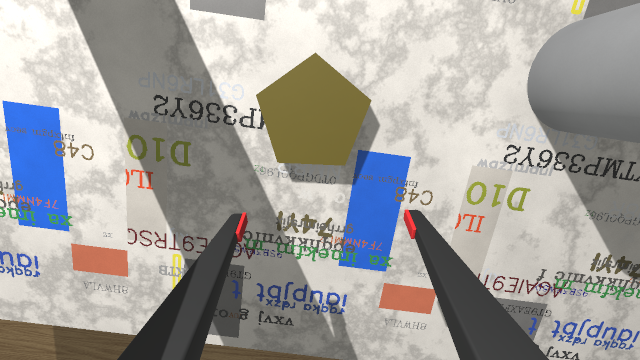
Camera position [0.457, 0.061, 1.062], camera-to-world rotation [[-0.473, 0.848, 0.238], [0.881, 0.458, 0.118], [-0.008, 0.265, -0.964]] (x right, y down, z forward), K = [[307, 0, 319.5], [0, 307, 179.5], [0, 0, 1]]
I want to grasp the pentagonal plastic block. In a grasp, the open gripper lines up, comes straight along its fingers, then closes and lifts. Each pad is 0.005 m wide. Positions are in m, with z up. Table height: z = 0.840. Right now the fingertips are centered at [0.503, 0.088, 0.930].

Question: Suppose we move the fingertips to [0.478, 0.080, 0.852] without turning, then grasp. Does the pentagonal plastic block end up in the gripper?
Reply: No

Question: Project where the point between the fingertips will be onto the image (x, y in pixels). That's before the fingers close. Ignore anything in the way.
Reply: [331, 137]

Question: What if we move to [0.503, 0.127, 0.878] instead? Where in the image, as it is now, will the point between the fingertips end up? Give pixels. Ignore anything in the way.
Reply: [380, 211]

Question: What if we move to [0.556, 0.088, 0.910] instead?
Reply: [280, 278]

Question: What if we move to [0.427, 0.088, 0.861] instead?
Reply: [383, 71]

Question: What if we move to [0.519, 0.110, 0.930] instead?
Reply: [351, 263]
